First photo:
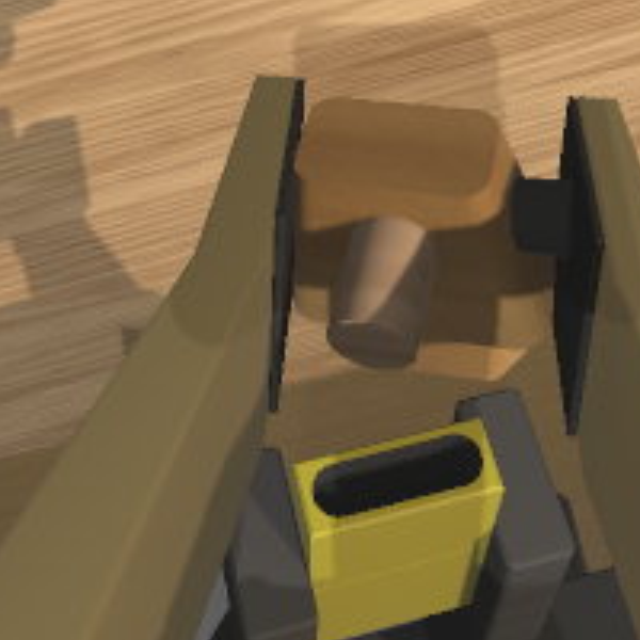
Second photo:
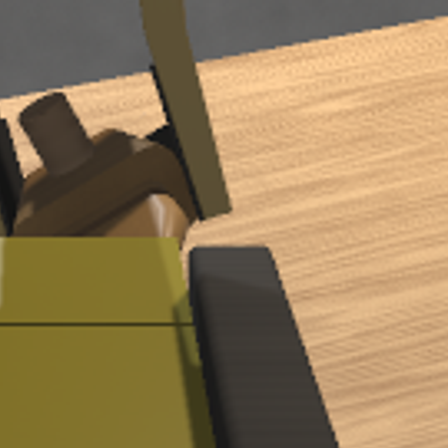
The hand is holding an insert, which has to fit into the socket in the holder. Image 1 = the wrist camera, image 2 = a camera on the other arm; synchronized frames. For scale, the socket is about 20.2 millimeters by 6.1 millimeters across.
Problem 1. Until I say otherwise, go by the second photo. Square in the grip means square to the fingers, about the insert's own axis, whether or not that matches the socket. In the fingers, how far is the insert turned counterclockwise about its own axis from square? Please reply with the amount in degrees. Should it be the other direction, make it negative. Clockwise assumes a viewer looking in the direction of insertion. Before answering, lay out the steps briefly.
Across its leading end, its midline runs from [86, 299] to [178, 244]
Square in the fingers, that would run from [82, 291] to [181, 251]
So it's rolled about 10° clockwise
=> -10
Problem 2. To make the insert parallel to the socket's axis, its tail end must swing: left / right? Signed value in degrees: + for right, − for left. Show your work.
Leading end at [132, 271]
30 mm back along its center line: [91, 194]
If it were straight, that would be at [123, 172]
The difference has a component of 32.8 px left
At about 6.34 px/mm, that's 32.8 / 6.34 = 5.2 mm
Its tail end leans asin(5.2 / 30) = 10° that way, so its leading end points right
=> 10
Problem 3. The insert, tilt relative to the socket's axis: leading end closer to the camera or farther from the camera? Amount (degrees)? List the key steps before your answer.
Leading end at [132, 271]
30 mm back along its center line: [91, 194]
If it were straight, that would be at [123, 172]
The difference has a component of 18.5 px farther from the camera
At about 5.82 px/mm, that's 18.5 / 5.82 = 3.2 mm
Its tail end leans asin(3.2 / 30) = 6° that way, so its leading end points closer to the camera
=> Closer, 6°
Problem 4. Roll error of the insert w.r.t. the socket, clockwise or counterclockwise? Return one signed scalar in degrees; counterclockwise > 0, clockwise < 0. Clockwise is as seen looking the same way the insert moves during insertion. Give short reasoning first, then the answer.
Across its leading end, its midline runs from [86, 299] to [178, 244]
Matched to the socket, that would run from [80, 275] to [184, 267]
So it's rolled about 28° clockwise
=> -28
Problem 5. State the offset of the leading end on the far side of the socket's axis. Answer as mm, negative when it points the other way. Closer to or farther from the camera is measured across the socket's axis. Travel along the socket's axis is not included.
7.5
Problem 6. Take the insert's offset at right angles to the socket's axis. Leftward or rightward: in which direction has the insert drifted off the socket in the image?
Rightward
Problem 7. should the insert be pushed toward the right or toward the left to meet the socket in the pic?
toward the left
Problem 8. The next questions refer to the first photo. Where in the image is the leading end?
[444, 357]
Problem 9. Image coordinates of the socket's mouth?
[398, 474]
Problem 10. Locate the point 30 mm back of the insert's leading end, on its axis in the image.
[409, 202]
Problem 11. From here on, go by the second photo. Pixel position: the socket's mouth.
[79, 268]
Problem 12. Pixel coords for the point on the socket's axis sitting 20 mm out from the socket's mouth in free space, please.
[79, 192]
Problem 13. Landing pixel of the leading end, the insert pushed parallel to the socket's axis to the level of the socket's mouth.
[137, 322]
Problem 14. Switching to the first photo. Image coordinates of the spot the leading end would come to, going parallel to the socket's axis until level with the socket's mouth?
[436, 401]
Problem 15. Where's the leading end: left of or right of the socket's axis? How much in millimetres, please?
Right, 3.1 mm
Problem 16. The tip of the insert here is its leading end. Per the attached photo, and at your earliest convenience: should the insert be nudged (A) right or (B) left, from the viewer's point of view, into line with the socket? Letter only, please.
B
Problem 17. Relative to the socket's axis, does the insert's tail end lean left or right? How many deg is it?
Left, 12°
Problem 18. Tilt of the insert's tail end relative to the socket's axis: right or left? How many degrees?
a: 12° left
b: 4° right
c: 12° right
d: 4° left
a
